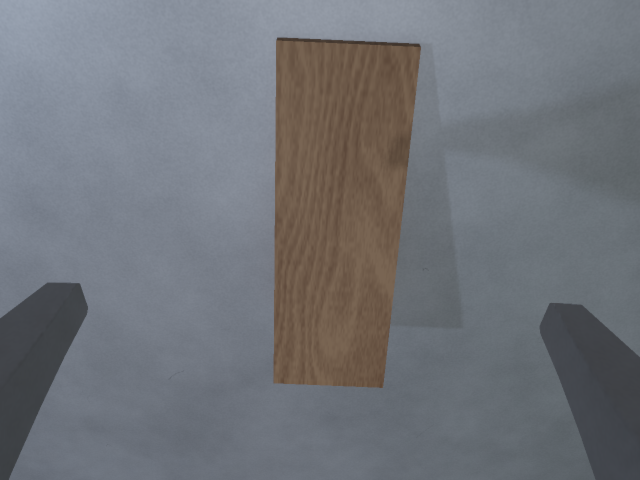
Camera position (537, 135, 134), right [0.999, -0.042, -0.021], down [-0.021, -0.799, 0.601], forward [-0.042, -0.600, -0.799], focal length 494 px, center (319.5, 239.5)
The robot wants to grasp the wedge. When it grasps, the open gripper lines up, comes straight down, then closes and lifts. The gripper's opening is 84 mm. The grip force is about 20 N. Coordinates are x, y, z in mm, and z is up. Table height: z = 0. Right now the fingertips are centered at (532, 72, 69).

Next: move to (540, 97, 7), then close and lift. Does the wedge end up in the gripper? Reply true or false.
false

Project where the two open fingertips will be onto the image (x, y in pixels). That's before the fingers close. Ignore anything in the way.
(183, 49) and (518, 64)

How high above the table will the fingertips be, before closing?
7 mm
